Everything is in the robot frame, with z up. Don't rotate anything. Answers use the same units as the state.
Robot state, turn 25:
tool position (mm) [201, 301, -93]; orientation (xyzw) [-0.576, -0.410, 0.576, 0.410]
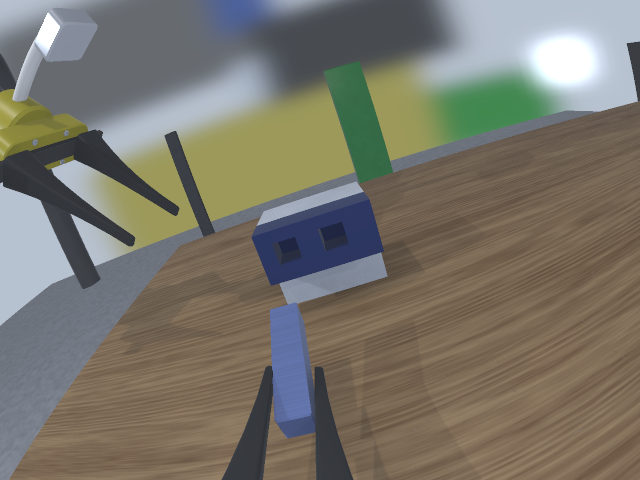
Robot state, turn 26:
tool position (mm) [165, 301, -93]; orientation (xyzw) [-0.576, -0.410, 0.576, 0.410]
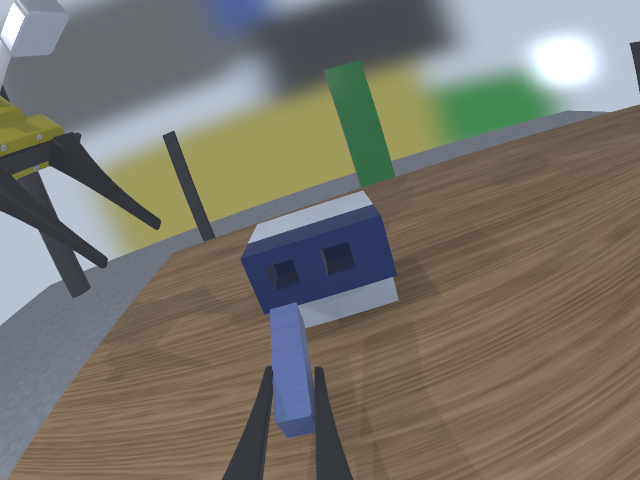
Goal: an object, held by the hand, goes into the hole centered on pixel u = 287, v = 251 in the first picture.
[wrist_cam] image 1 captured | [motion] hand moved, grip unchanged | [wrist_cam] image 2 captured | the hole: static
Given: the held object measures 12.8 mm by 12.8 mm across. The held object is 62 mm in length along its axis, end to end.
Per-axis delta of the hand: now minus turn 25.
[-36, 0, 0]

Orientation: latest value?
[-0.576, -0.410, 0.576, 0.410]

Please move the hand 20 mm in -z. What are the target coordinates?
[165, 301, -113]
